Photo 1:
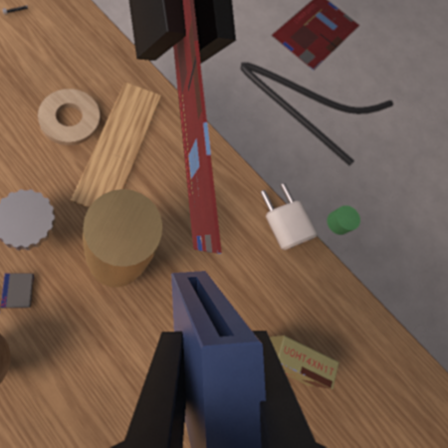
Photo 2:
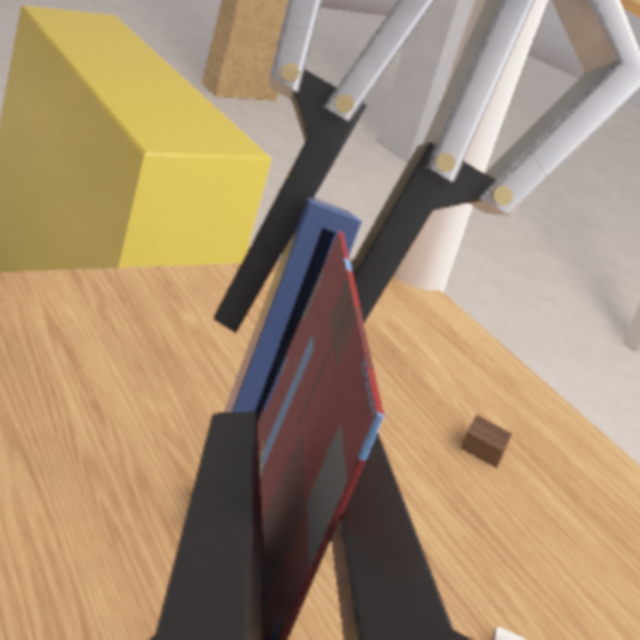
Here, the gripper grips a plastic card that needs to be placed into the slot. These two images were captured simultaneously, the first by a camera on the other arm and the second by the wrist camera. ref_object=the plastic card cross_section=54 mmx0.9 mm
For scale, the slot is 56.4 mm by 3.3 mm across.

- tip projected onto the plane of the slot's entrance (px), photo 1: [207, 302]
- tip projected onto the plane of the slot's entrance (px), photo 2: [289, 337]

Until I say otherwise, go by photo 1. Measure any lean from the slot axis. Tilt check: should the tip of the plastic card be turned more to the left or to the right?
left

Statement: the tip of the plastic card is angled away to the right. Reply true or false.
true
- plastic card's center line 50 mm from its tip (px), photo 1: [186, 77]

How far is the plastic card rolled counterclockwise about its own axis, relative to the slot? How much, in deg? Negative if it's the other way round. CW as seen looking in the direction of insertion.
-1.8

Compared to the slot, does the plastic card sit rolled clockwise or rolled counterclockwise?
clockwise
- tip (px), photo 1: [204, 251]
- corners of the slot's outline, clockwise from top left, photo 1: [187, 277], [196, 276], [234, 335], [219, 337]
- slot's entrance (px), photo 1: [205, 299]

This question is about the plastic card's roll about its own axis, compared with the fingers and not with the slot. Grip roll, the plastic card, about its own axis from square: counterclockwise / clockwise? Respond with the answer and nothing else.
clockwise
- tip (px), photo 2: [290, 350]
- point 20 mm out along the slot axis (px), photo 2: [285, 371]

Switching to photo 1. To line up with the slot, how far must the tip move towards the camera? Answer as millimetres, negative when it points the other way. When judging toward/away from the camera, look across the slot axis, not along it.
-3

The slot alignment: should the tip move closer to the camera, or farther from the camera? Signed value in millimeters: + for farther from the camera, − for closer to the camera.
+3
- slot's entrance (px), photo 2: [284, 350]
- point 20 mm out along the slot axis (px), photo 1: [201, 227]

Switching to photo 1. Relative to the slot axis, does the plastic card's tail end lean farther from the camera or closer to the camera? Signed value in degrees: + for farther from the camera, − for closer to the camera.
+8.1

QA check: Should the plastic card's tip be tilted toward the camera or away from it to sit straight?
The tip should be tilted 8.1° away from the camera.

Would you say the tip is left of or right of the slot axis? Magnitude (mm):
0 mm
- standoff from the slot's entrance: 14 mm
